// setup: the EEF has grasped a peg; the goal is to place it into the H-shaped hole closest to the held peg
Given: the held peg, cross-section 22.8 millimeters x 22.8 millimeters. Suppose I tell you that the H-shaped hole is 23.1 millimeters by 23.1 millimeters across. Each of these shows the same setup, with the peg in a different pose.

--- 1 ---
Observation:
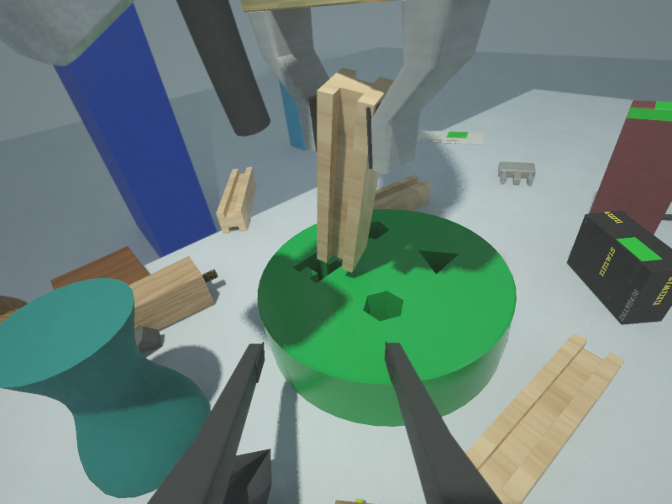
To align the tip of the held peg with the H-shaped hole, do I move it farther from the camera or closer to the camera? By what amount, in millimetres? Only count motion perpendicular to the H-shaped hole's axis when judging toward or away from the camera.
farther, 4.2 mm
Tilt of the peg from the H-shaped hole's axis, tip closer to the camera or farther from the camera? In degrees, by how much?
farther, 14 deg
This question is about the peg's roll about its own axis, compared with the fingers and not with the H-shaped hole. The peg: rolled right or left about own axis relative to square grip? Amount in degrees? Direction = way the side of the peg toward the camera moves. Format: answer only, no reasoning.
right, 21 deg

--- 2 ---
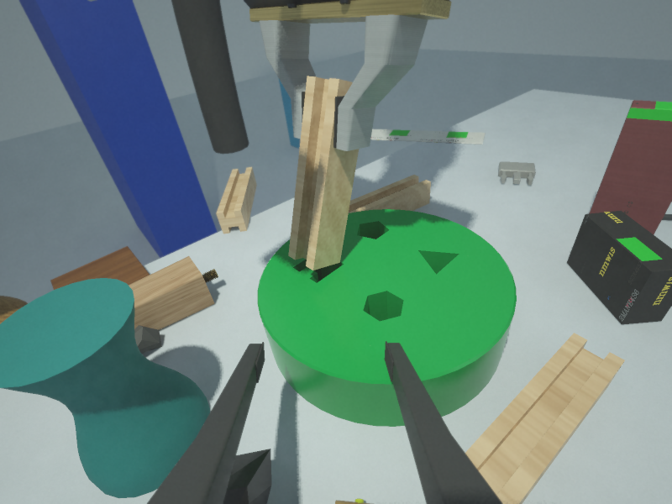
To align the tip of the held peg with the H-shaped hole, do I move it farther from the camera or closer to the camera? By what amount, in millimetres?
farther, 0.6 mm
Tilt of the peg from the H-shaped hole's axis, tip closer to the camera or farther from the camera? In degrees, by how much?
closer, 12 deg
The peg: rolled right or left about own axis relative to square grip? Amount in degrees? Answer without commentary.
0 deg

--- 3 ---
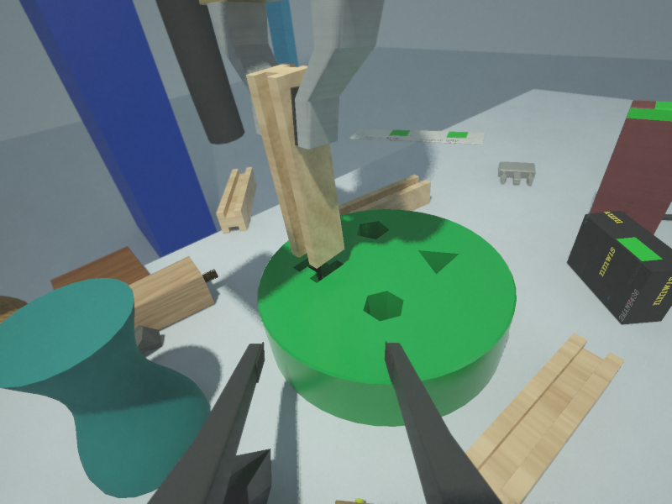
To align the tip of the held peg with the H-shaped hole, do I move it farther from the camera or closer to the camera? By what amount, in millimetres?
farther, 1.6 mm
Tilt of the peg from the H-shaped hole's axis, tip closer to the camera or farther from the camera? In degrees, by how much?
0 deg
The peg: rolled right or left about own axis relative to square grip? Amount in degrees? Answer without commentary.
0 deg

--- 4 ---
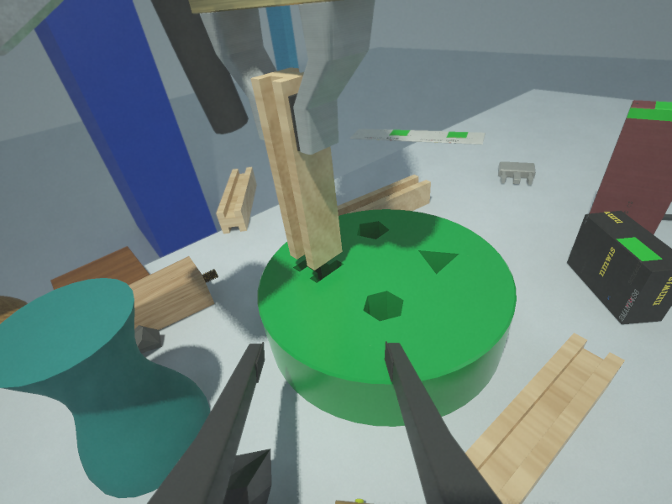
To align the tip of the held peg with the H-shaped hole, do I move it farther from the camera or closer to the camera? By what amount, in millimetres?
0.0 mm
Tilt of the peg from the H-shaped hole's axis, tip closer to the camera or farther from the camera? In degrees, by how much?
0 deg
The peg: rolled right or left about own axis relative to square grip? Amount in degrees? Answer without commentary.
0 deg

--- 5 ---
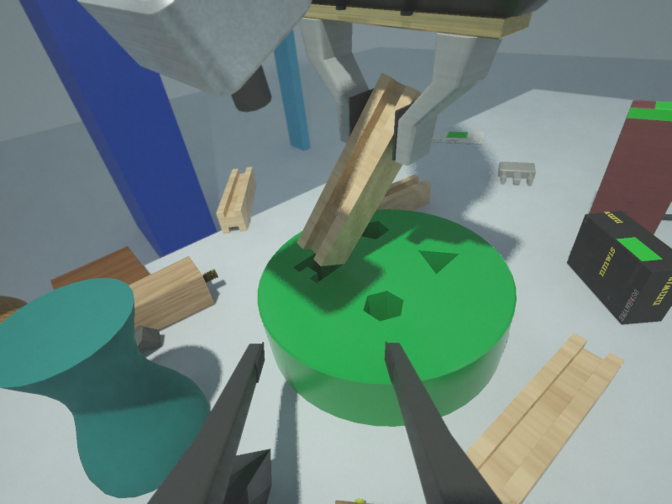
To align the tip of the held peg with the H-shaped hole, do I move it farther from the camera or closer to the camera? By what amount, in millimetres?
farther, 4.1 mm
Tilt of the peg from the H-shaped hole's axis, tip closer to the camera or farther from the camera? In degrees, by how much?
closer, 7 deg
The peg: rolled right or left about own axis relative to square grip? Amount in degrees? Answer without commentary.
right, 1 deg

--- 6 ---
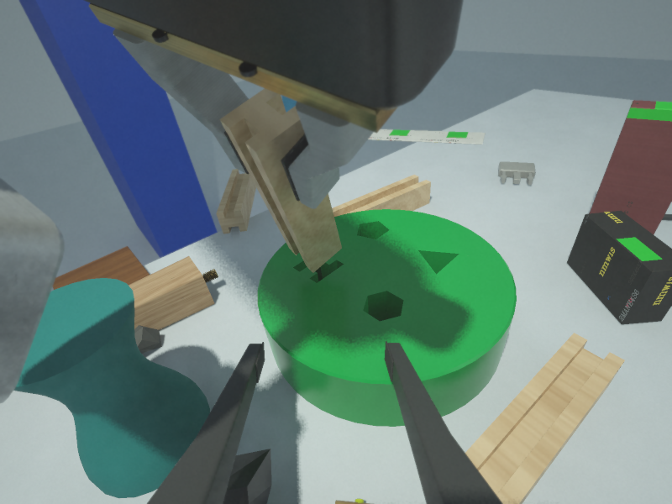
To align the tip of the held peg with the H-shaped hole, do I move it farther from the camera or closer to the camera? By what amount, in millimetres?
farther, 2.1 mm
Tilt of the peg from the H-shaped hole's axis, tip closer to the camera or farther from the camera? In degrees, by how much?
farther, 25 deg
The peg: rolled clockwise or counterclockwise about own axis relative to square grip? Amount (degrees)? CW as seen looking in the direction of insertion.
clockwise, 13 deg
